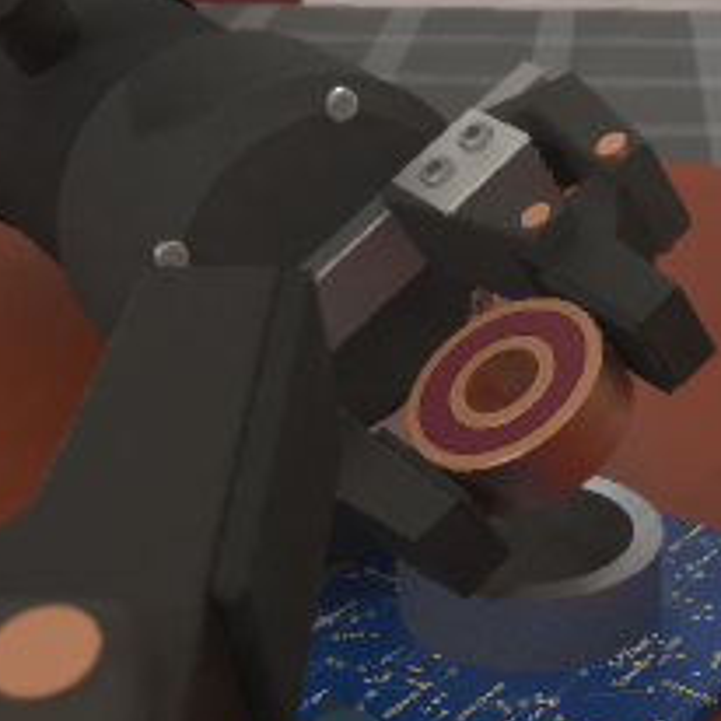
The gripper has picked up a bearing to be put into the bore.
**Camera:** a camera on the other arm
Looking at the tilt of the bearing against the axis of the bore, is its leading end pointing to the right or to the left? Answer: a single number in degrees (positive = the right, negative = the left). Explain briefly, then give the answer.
Leading end at (536, 428)
10 mm back along its center line: (502, 381)
If it were straight, that would be at (535, 360)
The difference has a component of 33.7 px to the left
At about 7.58 px/mm, that's 33.7 / 7.58 = 4.4 mm
Its top leans asin(4.4 / 10) = 26° that way, so its leading end points to the right
Answer: 26

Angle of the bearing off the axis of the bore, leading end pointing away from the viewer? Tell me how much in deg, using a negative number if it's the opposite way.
20
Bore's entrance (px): (529, 529)
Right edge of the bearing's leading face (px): (634, 393)
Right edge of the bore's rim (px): (634, 528)
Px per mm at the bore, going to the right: 7.1
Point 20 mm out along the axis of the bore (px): (527, 401)
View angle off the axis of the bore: 61 deg
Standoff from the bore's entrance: 16.8 mm
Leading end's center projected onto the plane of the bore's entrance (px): (538, 536)
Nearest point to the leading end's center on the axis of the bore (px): (528, 422)
